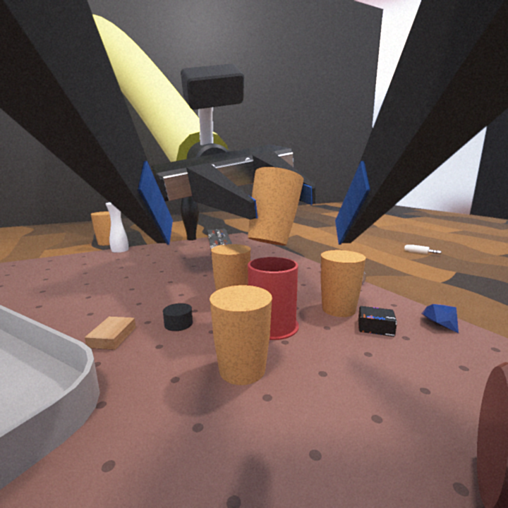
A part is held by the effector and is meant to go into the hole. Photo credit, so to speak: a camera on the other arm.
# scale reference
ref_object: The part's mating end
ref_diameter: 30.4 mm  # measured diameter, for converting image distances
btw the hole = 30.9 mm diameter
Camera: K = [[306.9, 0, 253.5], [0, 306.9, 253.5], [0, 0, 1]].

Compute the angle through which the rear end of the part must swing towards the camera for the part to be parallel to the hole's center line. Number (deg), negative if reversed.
19

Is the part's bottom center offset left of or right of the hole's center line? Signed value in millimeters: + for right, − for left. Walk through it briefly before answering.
Bottom at (267, 241), hole at (272, 263)
Gap along the axis ≈ 15.6 mm
Pushed straight in, it lands at (266, 264)
Its miss has a component of 5.9 px left
Scale that way ≈ 1.49 px/mm
Offset = 5.9 / 1.49 = 4.0 mm
=> -4.0

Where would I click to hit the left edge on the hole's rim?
(249, 263)

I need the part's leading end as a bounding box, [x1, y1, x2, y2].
[247, 237, 286, 245]

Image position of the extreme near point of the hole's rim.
(273, 271)

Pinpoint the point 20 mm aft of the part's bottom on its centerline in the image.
(272, 211)

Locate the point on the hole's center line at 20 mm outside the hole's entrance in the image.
(273, 234)

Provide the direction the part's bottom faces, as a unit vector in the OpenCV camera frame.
[-0.19, 0.98, -0.04]

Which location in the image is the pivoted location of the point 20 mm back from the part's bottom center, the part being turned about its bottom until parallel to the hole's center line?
(267, 211)

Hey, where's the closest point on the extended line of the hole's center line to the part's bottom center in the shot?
(273, 241)
